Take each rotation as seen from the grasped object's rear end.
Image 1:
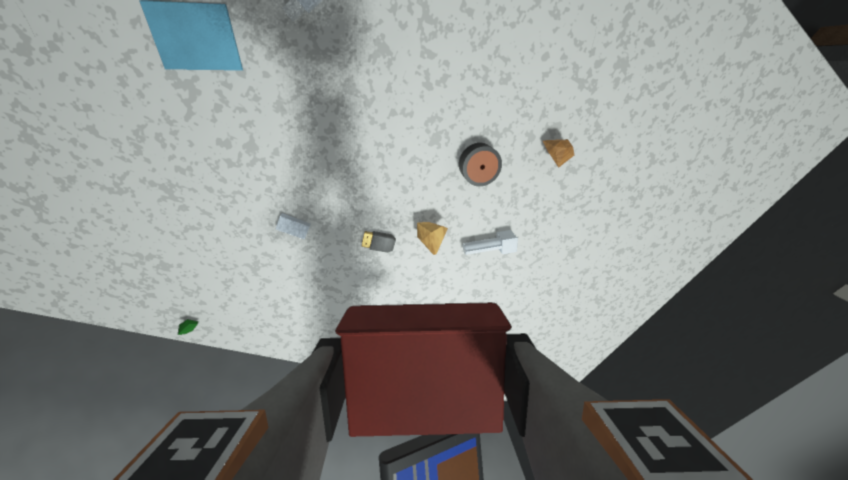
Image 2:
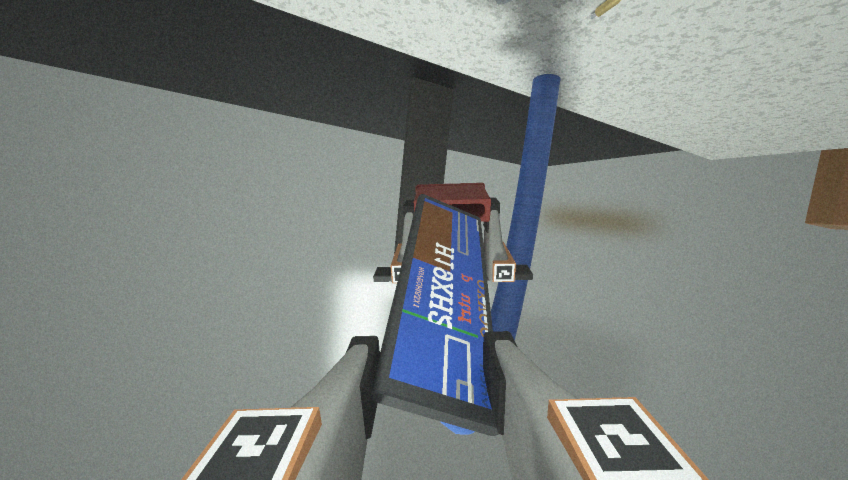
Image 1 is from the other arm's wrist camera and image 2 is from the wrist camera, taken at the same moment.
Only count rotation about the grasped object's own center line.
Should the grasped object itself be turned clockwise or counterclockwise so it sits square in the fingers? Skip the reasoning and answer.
Counterclockwise
